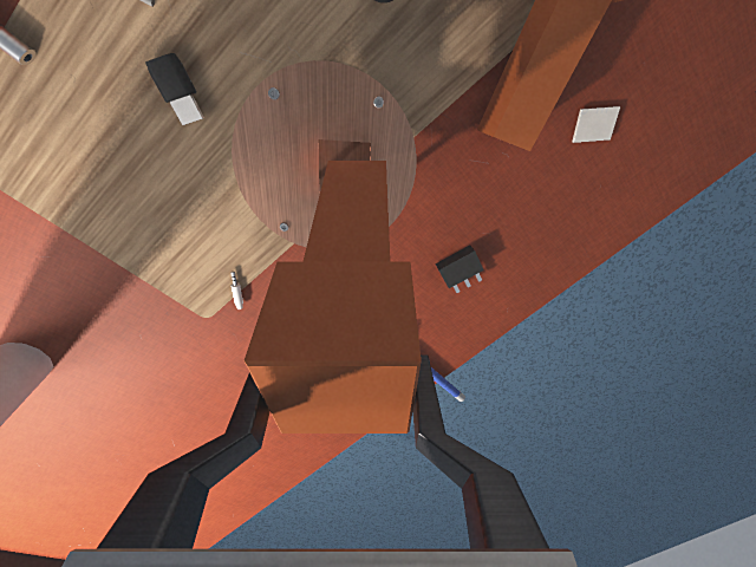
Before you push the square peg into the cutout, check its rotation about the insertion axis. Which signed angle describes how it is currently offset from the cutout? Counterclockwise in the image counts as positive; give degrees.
+5°
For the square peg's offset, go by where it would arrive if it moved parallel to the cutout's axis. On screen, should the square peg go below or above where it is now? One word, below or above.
above
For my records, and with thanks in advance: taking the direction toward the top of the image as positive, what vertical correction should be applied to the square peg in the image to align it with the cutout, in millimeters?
+5 mm
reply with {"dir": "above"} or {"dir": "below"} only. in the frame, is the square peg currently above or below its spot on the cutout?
{"dir": "below"}
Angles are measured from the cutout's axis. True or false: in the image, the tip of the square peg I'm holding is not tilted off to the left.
True
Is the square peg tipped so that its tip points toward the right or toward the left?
Its tip points toward the right.
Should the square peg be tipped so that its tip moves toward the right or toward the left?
Its tip should move toward the left.
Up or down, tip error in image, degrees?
Up 12°
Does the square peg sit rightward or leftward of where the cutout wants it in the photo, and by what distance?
Rightward, 7 mm
